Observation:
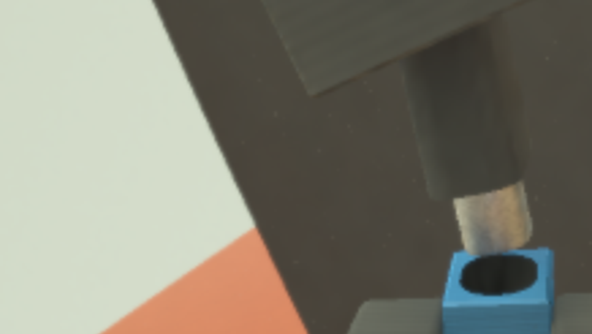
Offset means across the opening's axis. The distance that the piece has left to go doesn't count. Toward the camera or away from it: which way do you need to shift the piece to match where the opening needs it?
Toward
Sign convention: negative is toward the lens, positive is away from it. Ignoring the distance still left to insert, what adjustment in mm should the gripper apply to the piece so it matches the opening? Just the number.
-3.2
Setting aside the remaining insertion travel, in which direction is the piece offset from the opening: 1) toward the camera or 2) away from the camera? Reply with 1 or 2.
2
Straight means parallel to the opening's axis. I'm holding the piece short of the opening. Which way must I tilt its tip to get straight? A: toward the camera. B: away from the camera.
B
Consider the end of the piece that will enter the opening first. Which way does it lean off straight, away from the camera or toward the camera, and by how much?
Toward the camera, 6°
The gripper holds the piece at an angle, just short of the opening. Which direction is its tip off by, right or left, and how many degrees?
Right, 9 degrees
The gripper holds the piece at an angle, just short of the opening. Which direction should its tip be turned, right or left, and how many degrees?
Left, 9 degrees
